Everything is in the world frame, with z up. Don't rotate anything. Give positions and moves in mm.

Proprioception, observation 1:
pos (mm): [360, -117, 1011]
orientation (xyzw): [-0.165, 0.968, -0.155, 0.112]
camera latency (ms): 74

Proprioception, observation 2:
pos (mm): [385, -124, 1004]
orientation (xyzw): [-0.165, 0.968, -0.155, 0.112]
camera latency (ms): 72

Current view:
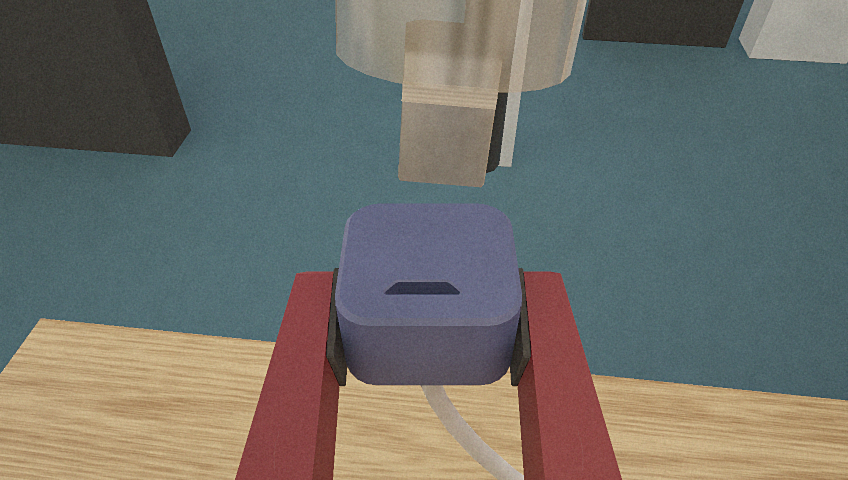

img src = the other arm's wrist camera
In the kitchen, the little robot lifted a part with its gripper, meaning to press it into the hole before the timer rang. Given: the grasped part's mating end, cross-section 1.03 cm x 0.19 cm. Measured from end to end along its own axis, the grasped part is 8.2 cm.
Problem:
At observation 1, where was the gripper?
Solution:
[360, -117, 1011]

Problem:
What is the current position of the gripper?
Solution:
[385, -124, 1004]

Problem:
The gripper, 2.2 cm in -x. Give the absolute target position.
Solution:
[363, -124, 1004]
